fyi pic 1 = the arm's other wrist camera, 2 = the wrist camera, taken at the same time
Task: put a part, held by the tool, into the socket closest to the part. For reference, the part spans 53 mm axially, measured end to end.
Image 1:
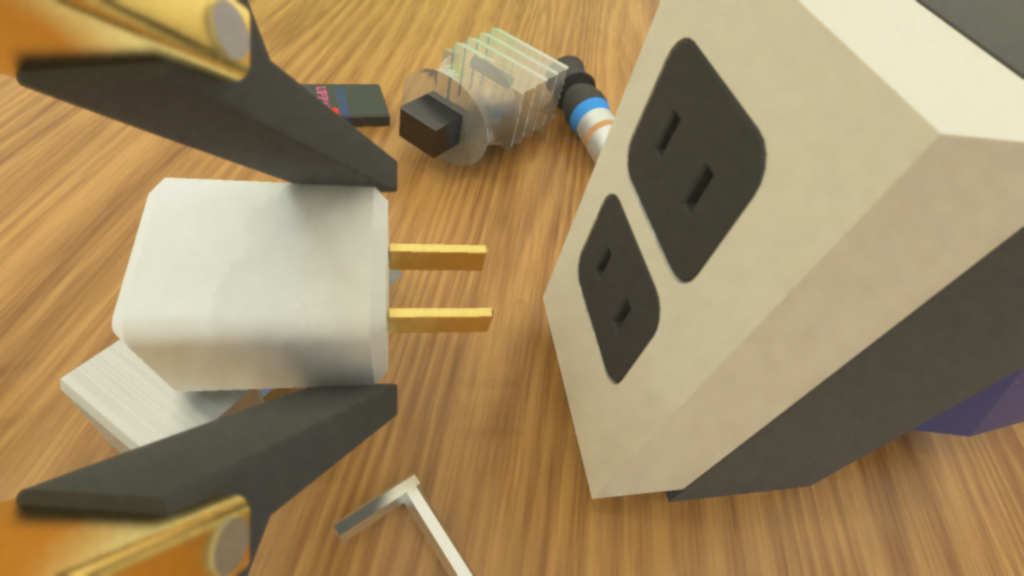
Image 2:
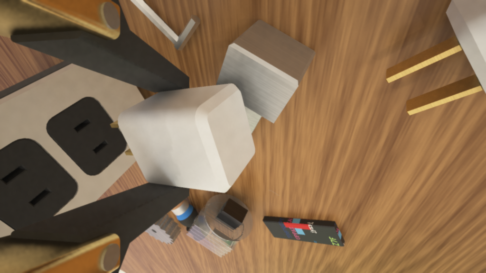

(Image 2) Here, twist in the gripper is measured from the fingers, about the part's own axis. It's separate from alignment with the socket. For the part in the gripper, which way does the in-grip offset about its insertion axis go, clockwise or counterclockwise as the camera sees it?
counterclockwise
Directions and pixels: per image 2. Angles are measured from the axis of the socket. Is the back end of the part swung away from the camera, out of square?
Yes
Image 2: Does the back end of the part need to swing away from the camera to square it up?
No
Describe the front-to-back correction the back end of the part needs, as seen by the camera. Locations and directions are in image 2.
Leaning toward the camera
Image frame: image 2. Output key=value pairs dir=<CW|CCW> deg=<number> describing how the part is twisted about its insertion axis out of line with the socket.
dir=CW deg=9
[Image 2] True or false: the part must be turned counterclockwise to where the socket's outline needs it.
True
